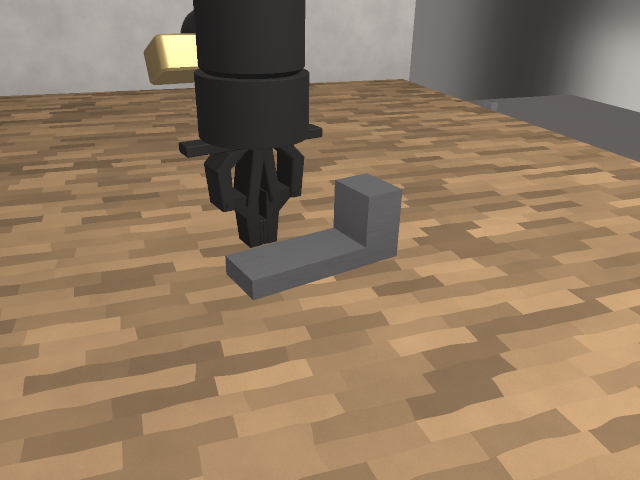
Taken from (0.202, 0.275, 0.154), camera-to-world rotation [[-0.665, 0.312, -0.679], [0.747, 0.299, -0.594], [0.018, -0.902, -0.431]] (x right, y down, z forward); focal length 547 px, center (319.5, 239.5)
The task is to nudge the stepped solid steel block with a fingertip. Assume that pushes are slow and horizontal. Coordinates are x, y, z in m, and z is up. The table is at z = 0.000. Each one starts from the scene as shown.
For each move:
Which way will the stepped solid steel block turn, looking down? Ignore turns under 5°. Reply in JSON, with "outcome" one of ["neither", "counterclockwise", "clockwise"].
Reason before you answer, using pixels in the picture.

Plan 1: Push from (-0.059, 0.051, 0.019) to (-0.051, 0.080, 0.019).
Center of mass: (335, 236)
Path: (326, 201) to (352, 216)
Looking along the push, its line passes 0.021 m left of the center of mass.
Pushing on the left turns it clockwise.
Answer: {"outcome": "clockwise"}

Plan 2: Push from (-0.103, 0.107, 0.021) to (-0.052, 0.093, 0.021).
Center of mass: (335, 236)
Path: (433, 202) to (369, 218)
The line of the push goes through the center of mass.
That leaves almost no lever to turn it.
Answer: {"outcome": "neither"}

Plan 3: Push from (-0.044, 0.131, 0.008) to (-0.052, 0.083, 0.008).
Center of mass: (335, 236)
Path: (412, 262) to (356, 233)
Looking along the push, its line passes 0.024 m right of the center of mass.
Pushing on the right turns it counterclockwise.
Answer: {"outcome": "counterclockwise"}
